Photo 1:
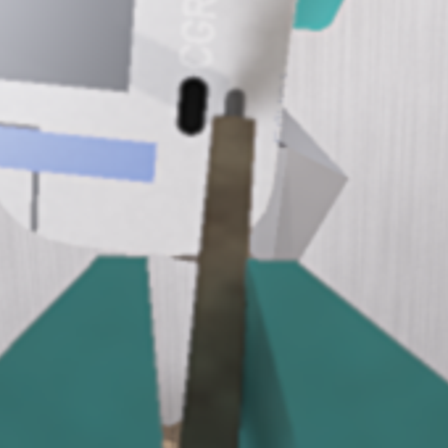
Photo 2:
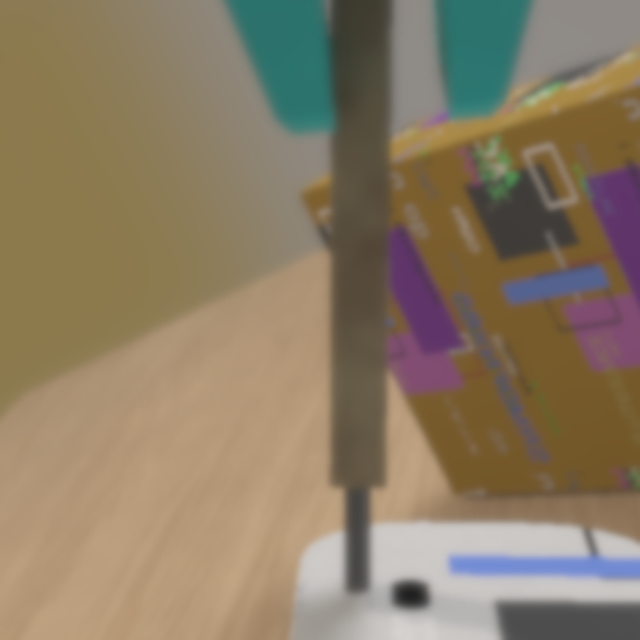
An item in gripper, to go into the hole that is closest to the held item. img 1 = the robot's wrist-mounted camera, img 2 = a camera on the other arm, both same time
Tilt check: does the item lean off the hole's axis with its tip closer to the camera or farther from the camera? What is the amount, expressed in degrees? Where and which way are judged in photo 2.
farther, 2°
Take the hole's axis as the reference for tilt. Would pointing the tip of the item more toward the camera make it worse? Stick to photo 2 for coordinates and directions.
No
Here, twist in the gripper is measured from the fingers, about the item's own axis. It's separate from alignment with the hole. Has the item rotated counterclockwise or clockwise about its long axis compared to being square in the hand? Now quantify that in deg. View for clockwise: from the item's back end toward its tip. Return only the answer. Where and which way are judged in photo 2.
clockwise, 1°
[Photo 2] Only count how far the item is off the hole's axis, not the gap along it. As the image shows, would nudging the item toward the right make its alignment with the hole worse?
No
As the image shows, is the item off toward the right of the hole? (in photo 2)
No
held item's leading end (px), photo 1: [234, 114]
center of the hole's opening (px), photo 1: [192, 106]
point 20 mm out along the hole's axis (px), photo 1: [172, 267]
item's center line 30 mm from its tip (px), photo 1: [214, 367]
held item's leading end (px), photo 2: [357, 579]
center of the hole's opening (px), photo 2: [410, 594]
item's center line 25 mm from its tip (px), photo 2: [361, 132]
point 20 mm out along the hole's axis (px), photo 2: [418, 243]
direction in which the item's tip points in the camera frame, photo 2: [-0.01, 0.94, 0.35]
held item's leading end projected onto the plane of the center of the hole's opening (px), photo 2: [357, 595]
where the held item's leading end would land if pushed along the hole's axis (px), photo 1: [234, 107]
